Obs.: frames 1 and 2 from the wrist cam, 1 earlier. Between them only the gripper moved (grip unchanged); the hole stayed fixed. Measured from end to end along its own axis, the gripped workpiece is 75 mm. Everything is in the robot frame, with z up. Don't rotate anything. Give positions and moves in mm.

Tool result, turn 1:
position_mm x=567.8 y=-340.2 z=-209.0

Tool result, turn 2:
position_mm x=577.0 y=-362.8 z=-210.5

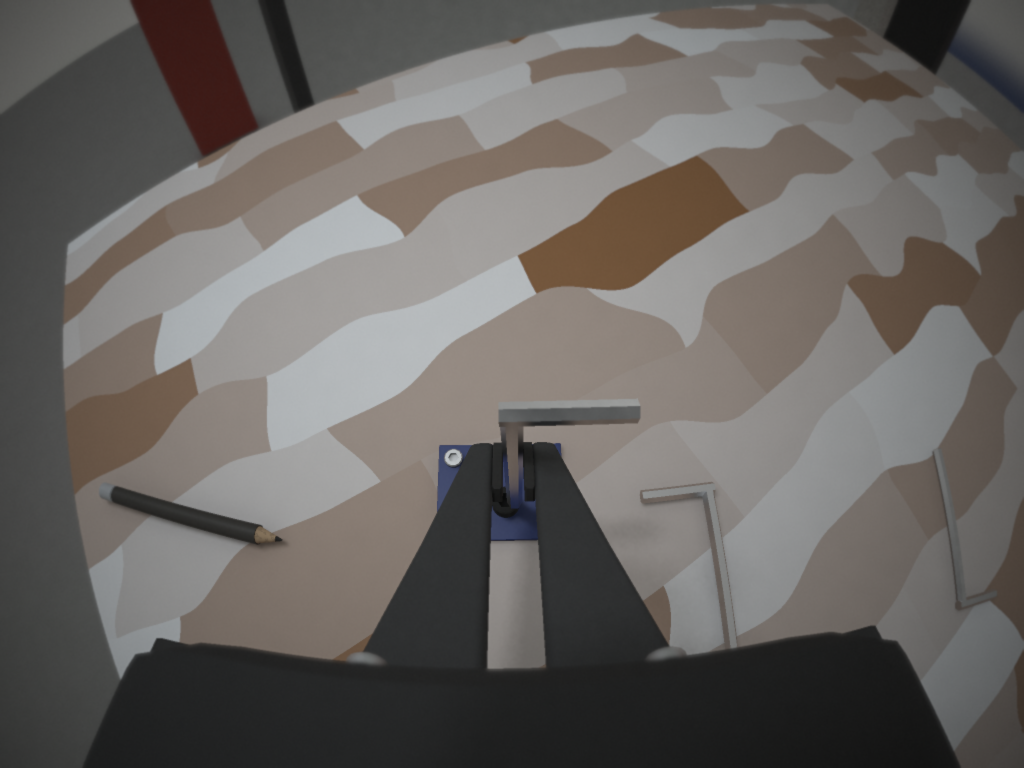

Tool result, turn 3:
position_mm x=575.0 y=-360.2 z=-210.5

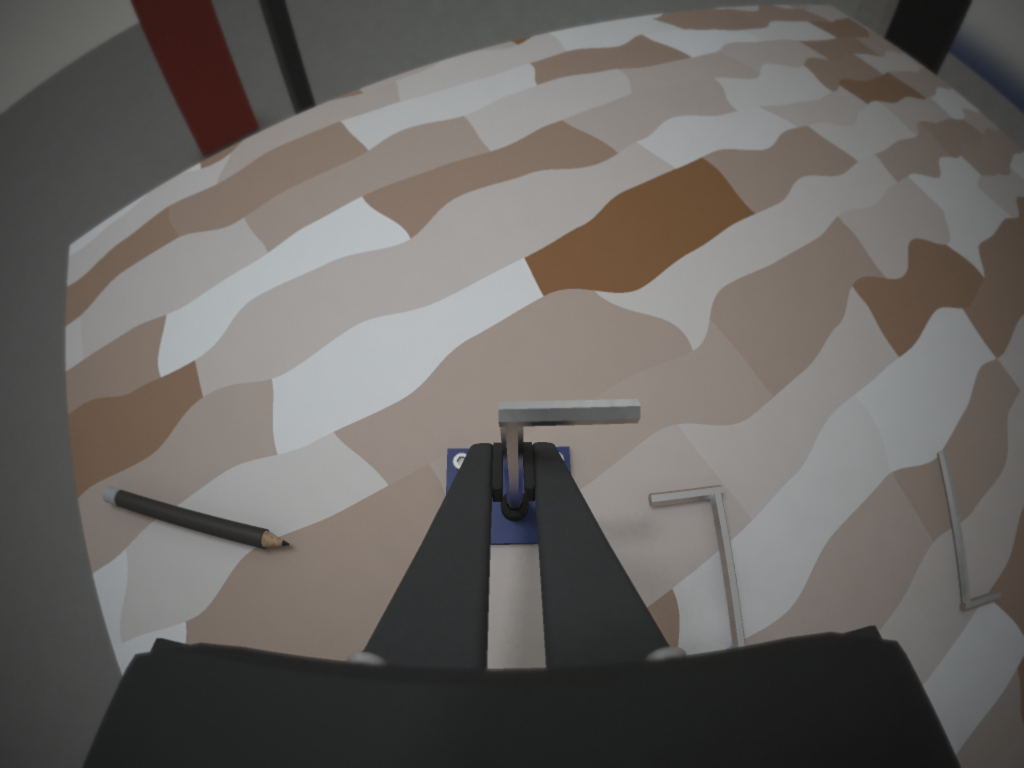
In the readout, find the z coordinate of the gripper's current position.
-210.5 mm
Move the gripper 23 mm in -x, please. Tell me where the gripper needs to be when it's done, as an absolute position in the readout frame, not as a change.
x=552.0 y=-360.2 z=-210.5
